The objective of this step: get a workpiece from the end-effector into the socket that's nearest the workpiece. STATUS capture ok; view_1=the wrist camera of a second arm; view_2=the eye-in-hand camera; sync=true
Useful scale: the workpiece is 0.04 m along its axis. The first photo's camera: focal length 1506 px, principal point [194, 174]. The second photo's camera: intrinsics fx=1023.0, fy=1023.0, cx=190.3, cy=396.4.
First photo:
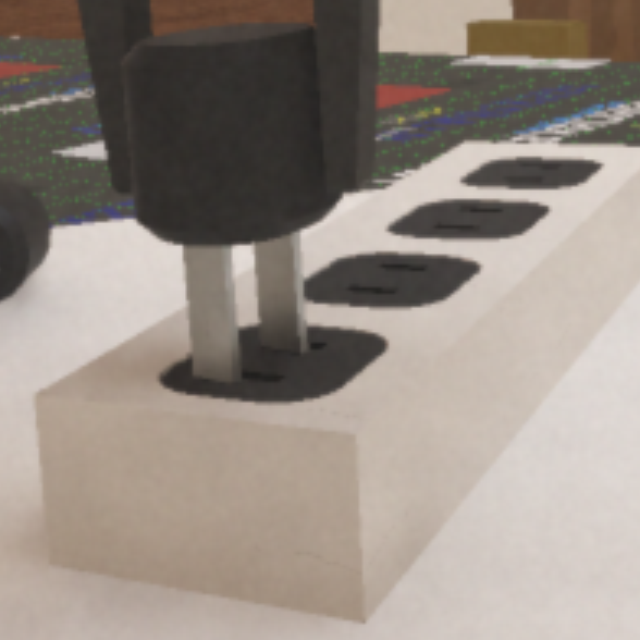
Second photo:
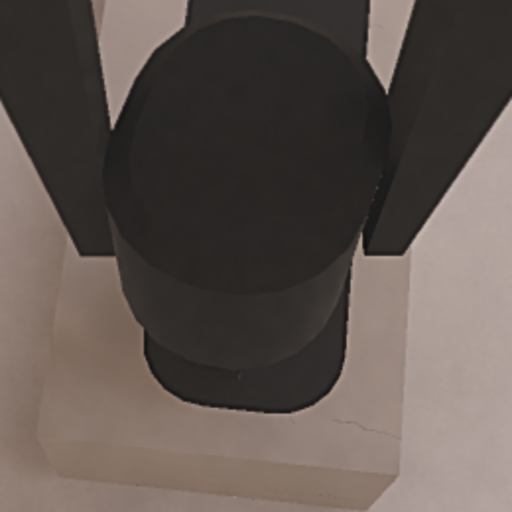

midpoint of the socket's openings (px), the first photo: [275, 359]
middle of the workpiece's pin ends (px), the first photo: [252, 365]
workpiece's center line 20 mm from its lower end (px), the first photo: [239, 204]
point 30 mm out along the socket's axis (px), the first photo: [261, 118]
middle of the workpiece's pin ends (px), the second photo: [233, 317]
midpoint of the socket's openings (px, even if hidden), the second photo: [249, 291]
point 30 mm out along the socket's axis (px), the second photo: [270, 160]
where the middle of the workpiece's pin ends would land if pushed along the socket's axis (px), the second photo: [233, 318]
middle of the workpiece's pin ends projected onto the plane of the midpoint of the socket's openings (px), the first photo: [252, 367]

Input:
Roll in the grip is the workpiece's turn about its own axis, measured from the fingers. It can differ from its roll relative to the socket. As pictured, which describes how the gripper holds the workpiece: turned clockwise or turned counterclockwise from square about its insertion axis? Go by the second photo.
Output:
It's held turned clockwise from square.

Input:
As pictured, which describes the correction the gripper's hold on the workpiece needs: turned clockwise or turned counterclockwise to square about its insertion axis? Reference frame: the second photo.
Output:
It needs to be turned counterclockwise.

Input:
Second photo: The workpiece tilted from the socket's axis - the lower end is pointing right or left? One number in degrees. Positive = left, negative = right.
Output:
-1

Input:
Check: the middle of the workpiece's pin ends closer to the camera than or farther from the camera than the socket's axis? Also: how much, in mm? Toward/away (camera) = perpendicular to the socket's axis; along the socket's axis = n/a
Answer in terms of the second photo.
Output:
3.6 mm closer

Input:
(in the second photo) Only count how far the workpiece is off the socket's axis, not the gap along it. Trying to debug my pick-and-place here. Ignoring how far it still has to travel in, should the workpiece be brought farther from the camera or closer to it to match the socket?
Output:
Farther

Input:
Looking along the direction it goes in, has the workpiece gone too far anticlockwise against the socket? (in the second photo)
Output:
No

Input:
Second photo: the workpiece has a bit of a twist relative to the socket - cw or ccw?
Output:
cw

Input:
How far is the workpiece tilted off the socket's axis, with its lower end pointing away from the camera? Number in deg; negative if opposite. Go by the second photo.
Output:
0

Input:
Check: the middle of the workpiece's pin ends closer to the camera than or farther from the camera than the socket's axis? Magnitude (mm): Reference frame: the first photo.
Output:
2.5 mm closer
